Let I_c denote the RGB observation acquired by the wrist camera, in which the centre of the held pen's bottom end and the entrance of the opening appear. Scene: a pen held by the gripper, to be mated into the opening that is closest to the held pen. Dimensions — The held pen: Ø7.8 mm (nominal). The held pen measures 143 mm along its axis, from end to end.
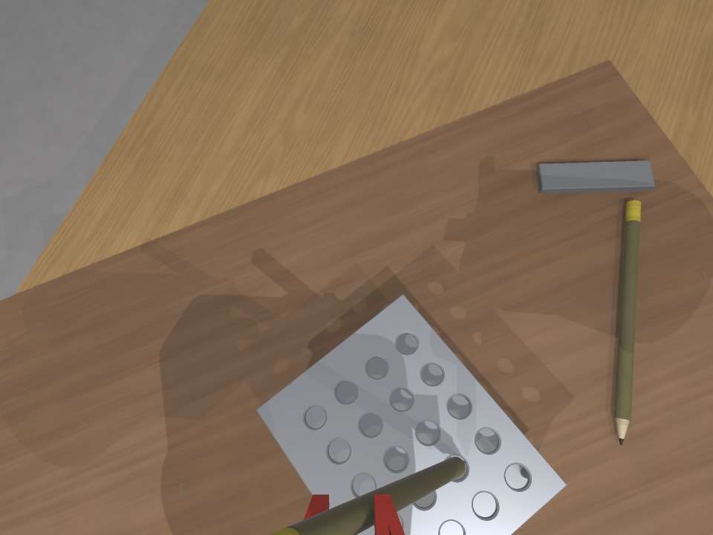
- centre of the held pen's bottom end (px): (464, 462)
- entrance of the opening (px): (455, 468)
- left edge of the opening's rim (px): (444, 467)
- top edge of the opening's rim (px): (455, 455)
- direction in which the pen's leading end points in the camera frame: [0.49, 0.21, 0.85]

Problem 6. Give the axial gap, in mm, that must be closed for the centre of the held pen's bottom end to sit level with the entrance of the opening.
Can't tell exactly when looking along the axis: probably 0 to 20 mm. A side view would help.
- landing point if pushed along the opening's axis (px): (464, 461)
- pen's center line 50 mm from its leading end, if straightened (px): (484, 474)
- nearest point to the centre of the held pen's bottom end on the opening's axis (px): (456, 468)

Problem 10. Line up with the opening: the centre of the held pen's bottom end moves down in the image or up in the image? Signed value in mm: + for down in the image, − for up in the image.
2.6

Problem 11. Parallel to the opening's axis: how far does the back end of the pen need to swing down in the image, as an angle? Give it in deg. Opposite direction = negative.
-3

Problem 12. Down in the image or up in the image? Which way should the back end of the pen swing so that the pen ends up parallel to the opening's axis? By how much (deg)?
up, 3 degrees

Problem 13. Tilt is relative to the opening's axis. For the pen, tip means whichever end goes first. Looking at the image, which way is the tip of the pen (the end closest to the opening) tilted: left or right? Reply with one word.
right
